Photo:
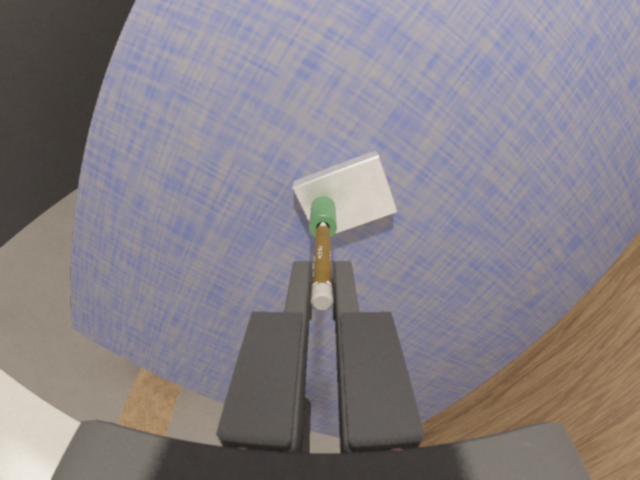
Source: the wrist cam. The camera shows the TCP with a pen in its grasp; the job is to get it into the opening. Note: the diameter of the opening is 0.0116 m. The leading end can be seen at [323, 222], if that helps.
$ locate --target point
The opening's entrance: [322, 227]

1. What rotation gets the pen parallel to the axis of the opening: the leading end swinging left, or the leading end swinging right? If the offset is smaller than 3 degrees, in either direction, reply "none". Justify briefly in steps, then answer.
Leading end at [323, 222]
50 mm back along its center line: [322, 251]
If it were straight, that would be at [322, 259]
The difference has a component of 0.0 px right
At about 1.62 px/mm, that's 0.0 / 1.62 = 0.0 mm
Its tail end leans asin(0.0 / 50) = 0° that way
=> none
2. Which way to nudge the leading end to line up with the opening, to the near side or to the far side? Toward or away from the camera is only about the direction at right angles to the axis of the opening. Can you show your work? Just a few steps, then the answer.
Leading end at [323, 222], opening at [322, 227]
Gap along the axis ≈ 6.8 mm
Pushed straight in, it lands at [323, 218]
Its miss has a component of 9.9 px to the near side
Scale that way ≈ 1.13 px/mm
Offset = 9.9 / 1.13 = 8.8 mm
=> far side
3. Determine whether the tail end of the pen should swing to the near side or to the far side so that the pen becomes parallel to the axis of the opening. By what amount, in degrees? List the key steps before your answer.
If it were straight, the pen would be seen about 28° from end-on
It's seen about 21° from end-on
Its tail end leans 28 - 21 = 7° to the near side, so its leading end points to the far side
=> far side, 7 degrees
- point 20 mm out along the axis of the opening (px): [322, 241]
